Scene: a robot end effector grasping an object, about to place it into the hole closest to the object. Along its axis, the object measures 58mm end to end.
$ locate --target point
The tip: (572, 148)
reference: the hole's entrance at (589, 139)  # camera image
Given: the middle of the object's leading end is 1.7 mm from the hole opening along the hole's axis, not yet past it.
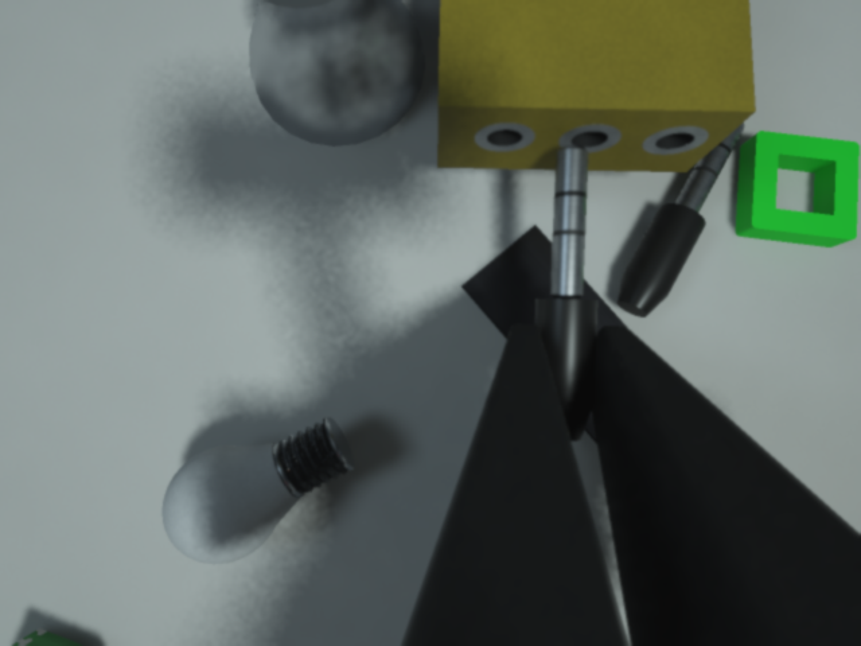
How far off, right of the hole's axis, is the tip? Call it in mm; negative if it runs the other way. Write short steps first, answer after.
Tip at (572, 148), hole at (589, 139)
Gap along the axis ≈ 1.7 mm
Pushed straight in, it lands at (572, 139)
Its miss has a component of 17.4 px left
Scale that way ≈ 5.27 px/mm
Offset = 17.4 / 5.27 = 3.3 mm
=> -3.3
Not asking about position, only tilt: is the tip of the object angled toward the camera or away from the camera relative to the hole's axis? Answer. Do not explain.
Toward
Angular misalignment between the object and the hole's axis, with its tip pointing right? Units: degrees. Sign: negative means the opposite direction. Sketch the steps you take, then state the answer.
Tip at (572, 148)
50 mm back along its center line: (562, 398)
If it were straight, that would be at (575, 403)
The difference has a component of 13.6 px left
At about 5.32 px/mm, that's 13.6 / 5.32 = 2.6 mm
Its tail end leans asin(2.6 / 50) = 3° that way, so its tip points right
=> 3
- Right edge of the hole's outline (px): (608, 137)
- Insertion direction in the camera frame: [0.02, -0.99, 0.13]
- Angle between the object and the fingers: 50°
